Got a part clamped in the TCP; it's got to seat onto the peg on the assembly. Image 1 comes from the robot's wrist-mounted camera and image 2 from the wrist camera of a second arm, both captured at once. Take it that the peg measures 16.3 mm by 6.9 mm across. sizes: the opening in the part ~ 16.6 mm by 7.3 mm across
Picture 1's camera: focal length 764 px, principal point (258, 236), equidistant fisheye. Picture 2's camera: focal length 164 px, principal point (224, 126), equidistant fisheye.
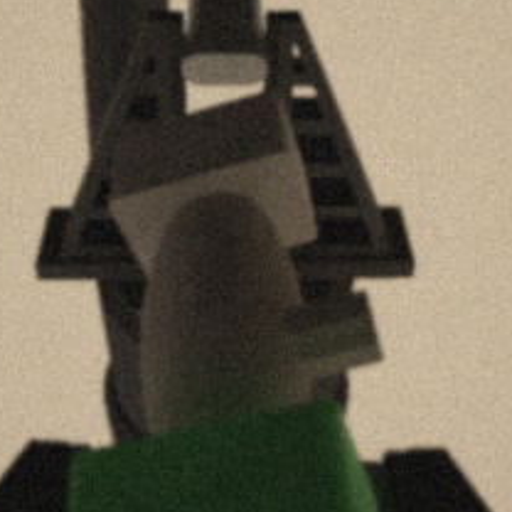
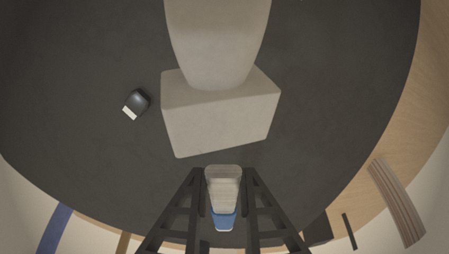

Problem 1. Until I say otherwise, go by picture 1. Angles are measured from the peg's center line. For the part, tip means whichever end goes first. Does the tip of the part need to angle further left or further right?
Further right
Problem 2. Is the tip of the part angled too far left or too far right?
Too far left
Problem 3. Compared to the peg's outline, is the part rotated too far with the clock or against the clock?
against
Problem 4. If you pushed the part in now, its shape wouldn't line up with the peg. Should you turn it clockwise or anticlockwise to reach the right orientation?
Turn it clockwise.
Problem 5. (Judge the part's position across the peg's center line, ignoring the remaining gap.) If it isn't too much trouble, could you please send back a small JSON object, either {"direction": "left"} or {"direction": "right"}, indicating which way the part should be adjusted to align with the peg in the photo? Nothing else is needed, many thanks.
{"direction": "right"}
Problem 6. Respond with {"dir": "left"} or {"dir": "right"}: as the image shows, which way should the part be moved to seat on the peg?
{"dir": "right"}
